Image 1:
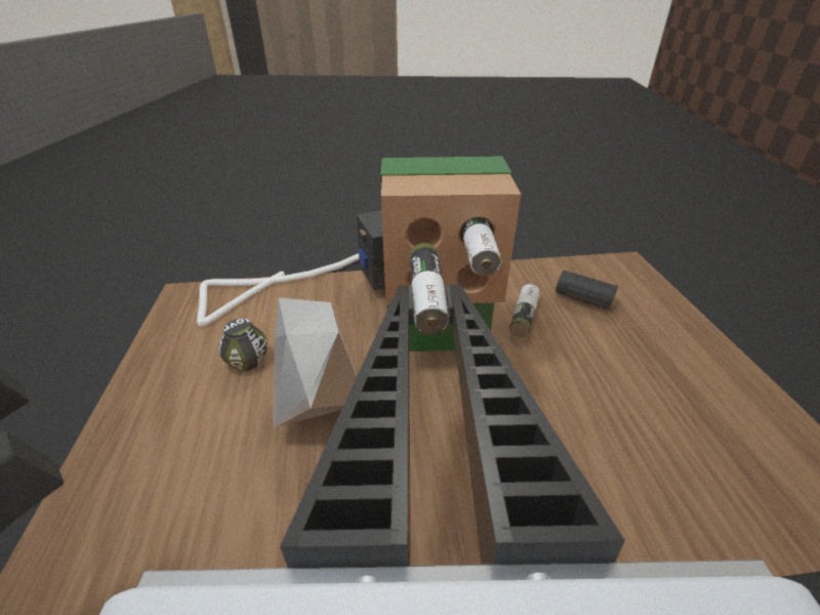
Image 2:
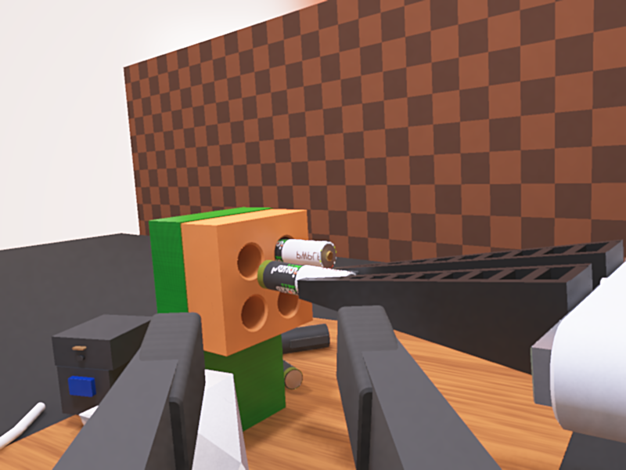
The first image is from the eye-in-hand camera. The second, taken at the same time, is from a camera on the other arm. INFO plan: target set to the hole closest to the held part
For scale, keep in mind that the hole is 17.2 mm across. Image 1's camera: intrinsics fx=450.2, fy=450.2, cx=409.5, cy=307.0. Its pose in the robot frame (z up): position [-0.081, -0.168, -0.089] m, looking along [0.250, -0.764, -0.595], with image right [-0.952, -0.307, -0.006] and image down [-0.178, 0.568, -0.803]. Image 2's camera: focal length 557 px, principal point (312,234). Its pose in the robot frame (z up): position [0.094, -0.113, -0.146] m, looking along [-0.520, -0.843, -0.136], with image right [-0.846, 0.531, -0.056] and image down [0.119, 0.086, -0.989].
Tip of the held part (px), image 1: (424,255)
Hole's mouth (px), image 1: (424,234)
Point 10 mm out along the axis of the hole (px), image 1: (425,244)
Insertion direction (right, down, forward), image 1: [-0.02, -0.60, 0.80]
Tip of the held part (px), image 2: (266,274)
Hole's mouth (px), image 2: (251,261)
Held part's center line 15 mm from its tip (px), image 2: (289,278)
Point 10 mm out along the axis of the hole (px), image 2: (265,262)
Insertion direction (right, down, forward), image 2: [-0.78, -0.04, 0.63]
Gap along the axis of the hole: 10.7 mm
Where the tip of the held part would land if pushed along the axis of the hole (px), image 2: (251,272)
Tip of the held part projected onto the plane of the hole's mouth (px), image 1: (423,244)
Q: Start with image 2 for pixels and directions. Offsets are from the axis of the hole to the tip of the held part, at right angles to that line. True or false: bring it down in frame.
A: False
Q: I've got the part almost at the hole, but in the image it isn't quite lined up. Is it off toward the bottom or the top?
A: bottom
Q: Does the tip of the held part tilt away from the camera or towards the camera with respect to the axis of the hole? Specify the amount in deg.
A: Towards, 2°
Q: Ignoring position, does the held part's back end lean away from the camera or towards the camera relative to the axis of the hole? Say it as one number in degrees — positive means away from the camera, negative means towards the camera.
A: 2
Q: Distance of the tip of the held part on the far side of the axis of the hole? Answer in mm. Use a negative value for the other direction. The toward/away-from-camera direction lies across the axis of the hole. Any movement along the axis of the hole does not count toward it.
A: 0.9
